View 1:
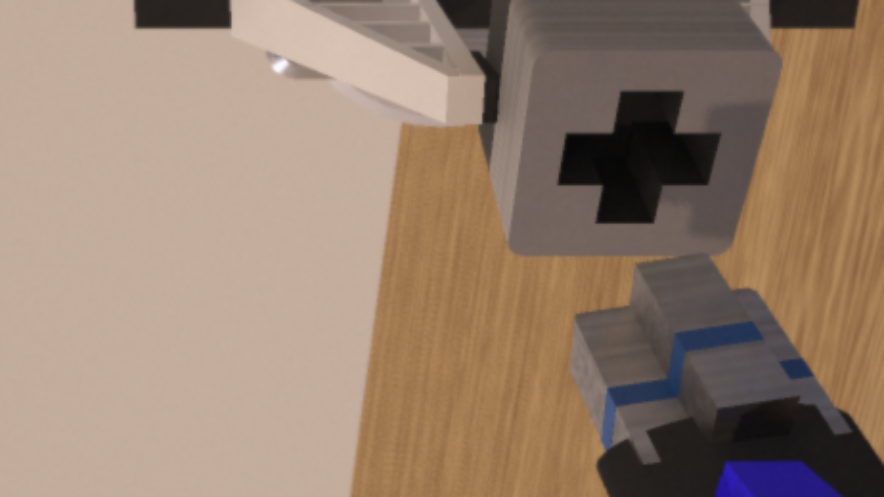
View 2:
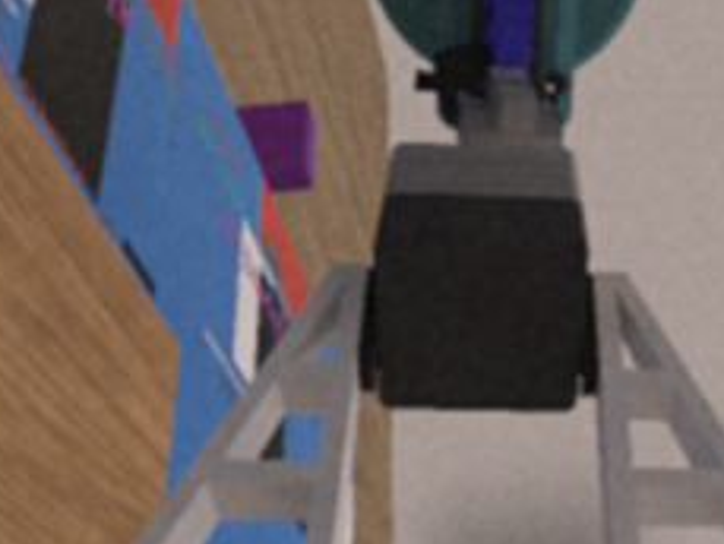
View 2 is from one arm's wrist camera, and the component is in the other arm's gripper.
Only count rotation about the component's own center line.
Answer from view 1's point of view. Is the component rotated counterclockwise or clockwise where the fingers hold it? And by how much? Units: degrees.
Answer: Counterclockwise, 6°
